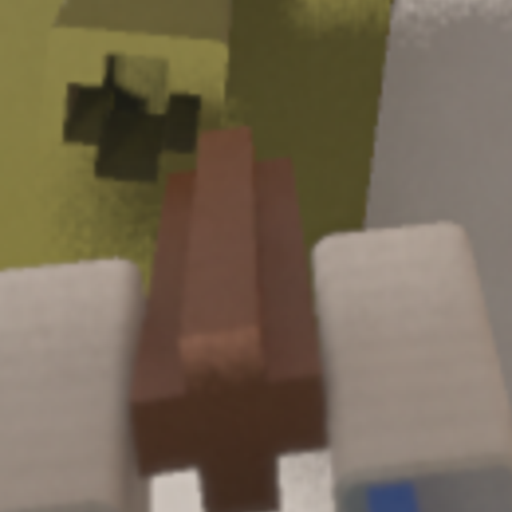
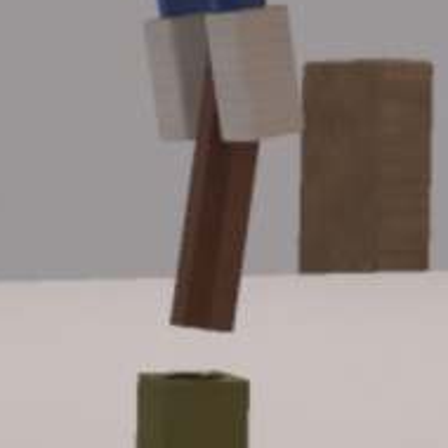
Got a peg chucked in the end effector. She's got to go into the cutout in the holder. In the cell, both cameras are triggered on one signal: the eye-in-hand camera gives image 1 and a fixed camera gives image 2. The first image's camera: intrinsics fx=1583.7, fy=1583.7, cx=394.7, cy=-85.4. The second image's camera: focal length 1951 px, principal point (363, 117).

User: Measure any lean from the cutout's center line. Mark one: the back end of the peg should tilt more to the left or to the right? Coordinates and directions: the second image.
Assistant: left
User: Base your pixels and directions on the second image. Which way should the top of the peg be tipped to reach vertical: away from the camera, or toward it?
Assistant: toward
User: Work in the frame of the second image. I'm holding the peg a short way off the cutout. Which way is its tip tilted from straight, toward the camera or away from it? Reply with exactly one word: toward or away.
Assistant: toward
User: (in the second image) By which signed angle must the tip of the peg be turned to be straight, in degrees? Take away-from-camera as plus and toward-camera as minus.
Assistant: +2.8°
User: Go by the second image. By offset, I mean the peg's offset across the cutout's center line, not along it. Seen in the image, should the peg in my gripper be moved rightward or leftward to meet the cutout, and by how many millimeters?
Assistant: Leftward, 1 mm
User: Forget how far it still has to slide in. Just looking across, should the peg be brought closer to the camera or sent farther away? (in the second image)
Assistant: farther away
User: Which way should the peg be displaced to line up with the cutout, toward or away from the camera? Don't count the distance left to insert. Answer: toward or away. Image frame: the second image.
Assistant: away
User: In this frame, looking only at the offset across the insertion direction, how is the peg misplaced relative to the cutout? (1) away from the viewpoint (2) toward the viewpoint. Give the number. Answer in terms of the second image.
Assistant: 2
